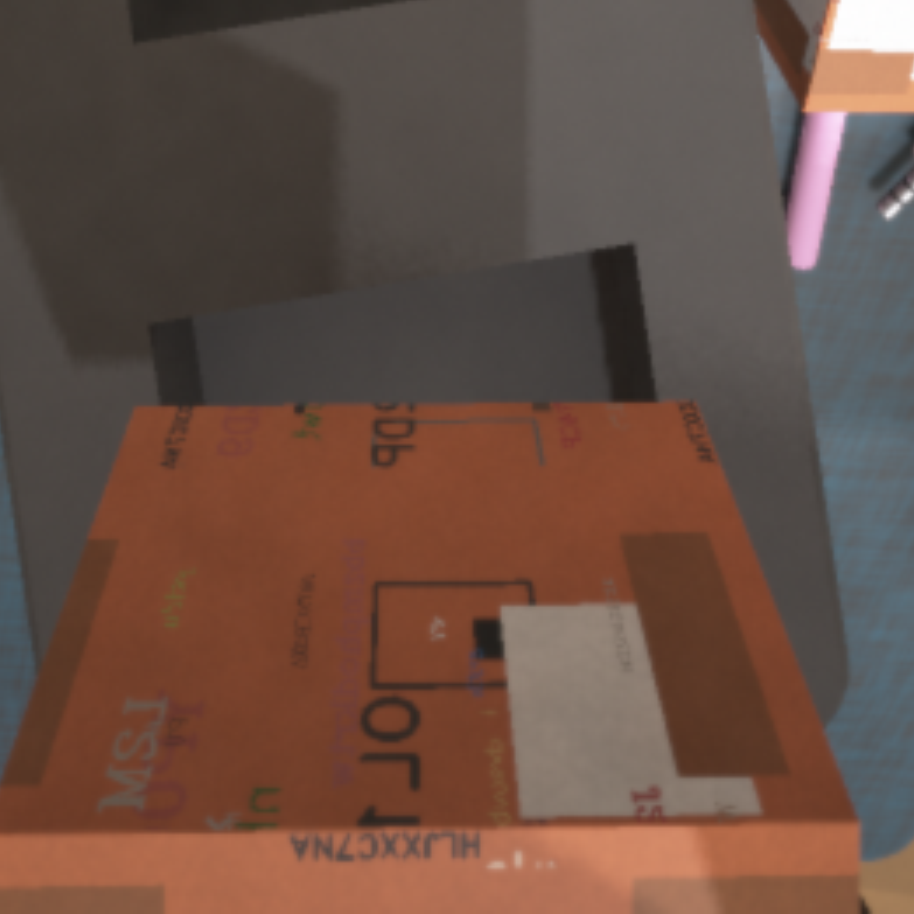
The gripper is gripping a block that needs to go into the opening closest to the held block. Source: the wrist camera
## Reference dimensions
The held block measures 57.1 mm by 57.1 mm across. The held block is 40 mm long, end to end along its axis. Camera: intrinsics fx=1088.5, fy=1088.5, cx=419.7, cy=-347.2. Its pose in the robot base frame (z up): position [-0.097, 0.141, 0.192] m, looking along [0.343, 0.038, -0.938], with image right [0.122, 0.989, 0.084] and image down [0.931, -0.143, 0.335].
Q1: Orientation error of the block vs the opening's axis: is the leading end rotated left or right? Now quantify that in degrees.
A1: Right, 1°

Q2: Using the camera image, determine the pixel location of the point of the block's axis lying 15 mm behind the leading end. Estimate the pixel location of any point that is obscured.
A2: (418, 845)

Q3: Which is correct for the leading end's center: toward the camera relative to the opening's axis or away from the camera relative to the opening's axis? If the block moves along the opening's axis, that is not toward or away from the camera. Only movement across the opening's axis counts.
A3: Toward

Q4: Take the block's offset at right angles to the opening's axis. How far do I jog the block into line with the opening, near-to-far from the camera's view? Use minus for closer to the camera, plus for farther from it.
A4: +10 mm

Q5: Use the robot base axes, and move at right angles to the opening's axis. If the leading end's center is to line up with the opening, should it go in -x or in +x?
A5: +x

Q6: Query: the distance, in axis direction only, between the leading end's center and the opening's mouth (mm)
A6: 33 mm

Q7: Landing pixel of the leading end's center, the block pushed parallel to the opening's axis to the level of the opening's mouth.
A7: (407, 450)

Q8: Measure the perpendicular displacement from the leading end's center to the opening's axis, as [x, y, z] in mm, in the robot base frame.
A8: [9.7, 1.3, 3.5]

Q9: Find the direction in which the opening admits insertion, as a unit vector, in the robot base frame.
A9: [0.34, 0.00, -0.94]

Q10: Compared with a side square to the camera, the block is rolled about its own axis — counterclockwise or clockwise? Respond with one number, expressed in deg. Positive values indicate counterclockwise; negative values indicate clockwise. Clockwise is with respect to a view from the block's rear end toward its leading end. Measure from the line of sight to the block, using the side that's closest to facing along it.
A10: -1

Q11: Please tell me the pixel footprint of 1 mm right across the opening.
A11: 7.6

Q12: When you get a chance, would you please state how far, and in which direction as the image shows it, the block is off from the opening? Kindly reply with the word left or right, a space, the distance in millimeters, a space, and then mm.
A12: left 2 mm

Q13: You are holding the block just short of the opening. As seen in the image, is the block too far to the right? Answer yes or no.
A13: No

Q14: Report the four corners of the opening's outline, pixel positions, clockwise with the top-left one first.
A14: (148, 323), (634, 242), (704, 724), (219, 813)

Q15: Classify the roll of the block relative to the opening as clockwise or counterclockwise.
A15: Clockwise

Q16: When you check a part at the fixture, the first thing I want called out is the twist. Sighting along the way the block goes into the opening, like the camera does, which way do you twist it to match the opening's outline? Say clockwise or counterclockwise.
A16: counterclockwise

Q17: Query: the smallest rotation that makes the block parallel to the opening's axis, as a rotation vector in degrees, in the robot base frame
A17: [-1, 0, 0]

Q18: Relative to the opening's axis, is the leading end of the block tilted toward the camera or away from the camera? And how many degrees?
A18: 0°

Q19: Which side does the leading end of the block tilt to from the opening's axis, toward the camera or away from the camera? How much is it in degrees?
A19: 0°

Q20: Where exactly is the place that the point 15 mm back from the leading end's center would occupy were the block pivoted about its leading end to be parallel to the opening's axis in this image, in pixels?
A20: (422, 844)

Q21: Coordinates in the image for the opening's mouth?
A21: (428, 525)
